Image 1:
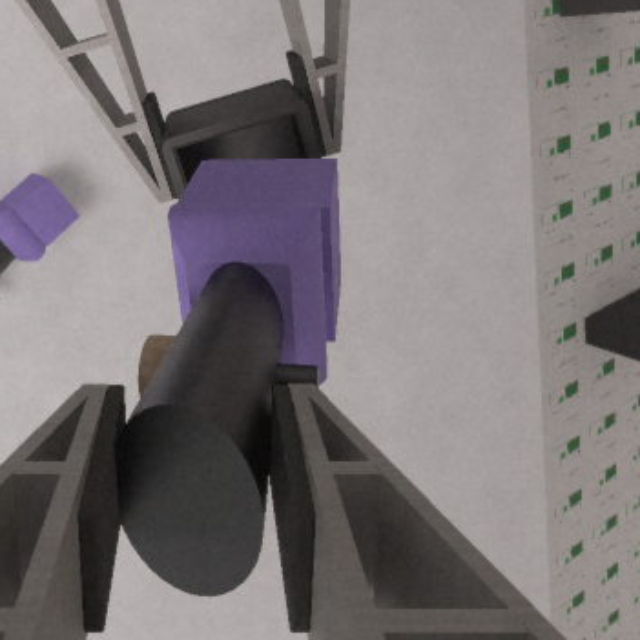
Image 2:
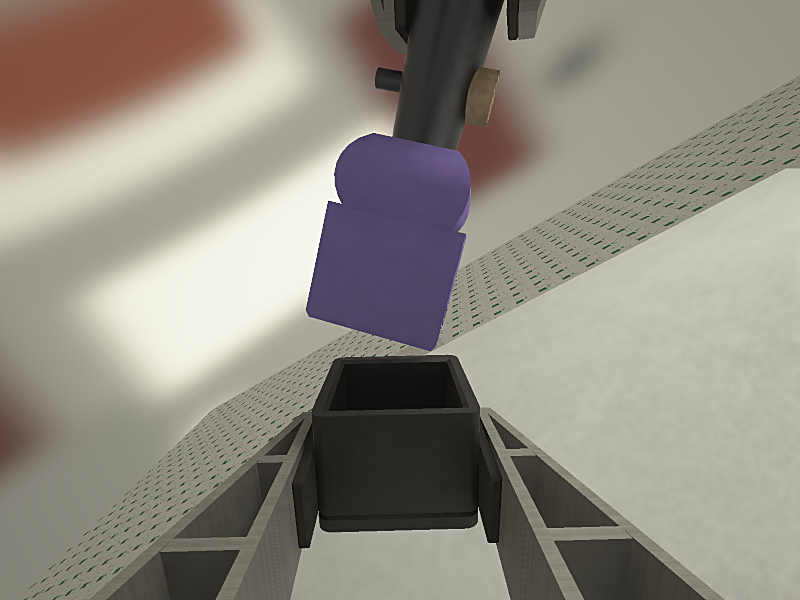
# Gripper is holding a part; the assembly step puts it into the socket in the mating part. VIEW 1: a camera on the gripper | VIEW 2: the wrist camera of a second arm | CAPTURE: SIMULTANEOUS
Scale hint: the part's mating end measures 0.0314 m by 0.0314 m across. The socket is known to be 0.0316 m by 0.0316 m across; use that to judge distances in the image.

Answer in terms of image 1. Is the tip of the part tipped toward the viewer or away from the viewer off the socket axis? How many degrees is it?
1° toward
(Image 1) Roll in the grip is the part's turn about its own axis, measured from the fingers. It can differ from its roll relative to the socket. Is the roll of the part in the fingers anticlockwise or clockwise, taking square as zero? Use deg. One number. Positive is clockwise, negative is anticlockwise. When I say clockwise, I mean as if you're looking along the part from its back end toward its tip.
-6
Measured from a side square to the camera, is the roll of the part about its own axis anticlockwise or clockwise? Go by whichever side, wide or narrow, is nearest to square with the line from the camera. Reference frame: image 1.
anticlockwise
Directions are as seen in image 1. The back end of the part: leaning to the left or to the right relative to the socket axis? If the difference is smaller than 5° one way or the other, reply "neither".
left
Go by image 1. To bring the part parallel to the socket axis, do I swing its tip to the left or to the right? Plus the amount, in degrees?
15° left
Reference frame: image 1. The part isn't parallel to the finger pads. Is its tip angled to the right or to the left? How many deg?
13° right
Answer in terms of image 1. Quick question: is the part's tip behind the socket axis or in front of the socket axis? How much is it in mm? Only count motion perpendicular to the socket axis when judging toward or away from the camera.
2.7 mm behind
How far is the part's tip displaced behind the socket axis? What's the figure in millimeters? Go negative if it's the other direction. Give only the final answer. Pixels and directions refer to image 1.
2.7
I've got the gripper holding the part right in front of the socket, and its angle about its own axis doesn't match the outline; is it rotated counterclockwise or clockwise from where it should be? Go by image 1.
It's rotated 11° clockwise from where it should be.
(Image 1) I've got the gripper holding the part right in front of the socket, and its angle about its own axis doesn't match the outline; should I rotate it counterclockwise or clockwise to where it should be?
Rotate it 11° counterclockwise.
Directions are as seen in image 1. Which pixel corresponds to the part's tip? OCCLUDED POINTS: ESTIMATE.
[273, 217]
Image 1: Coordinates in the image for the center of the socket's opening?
[252, 188]
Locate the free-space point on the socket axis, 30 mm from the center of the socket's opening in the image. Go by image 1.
[263, 234]
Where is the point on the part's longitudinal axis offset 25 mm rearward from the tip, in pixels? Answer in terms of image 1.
[257, 270]
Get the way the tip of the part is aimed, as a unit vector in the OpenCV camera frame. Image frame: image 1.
[0.22, -0.40, 0.89]
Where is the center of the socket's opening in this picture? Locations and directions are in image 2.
[395, 380]
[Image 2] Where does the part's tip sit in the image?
[382, 321]
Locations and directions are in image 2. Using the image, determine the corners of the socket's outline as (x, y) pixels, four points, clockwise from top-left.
[344, 361], [446, 358], [464, 405], [327, 409]
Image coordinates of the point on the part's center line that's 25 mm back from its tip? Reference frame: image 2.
[404, 229]
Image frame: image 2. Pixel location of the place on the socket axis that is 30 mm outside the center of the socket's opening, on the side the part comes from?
[392, 269]
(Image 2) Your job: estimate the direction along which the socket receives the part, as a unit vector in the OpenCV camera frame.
[0.02, 0.98, 0.20]
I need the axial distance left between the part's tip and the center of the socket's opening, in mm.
15.6
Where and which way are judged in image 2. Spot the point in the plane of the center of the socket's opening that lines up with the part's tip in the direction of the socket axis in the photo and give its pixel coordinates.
[383, 376]
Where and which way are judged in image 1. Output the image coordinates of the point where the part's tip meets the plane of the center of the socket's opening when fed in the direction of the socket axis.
[266, 194]
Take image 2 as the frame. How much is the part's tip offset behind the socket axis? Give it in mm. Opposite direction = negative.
2.8
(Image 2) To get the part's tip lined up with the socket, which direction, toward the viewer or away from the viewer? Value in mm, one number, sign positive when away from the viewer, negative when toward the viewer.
-2.8
